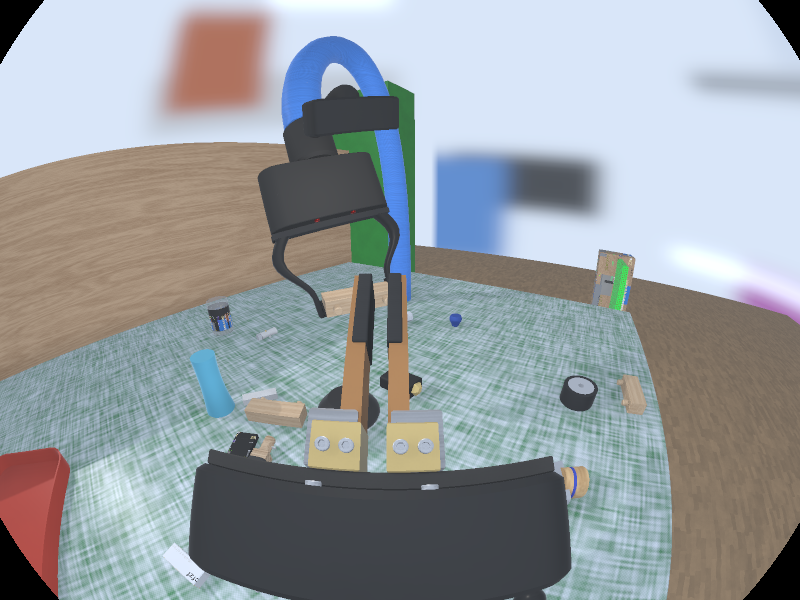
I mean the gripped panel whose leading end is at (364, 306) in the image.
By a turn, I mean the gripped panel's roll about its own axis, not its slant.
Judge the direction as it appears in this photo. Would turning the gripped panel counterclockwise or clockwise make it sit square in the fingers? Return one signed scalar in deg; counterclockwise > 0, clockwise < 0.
5

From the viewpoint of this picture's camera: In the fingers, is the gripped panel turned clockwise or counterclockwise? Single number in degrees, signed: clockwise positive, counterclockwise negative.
5

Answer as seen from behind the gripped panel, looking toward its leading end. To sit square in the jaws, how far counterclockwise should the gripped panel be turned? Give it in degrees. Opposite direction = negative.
-5
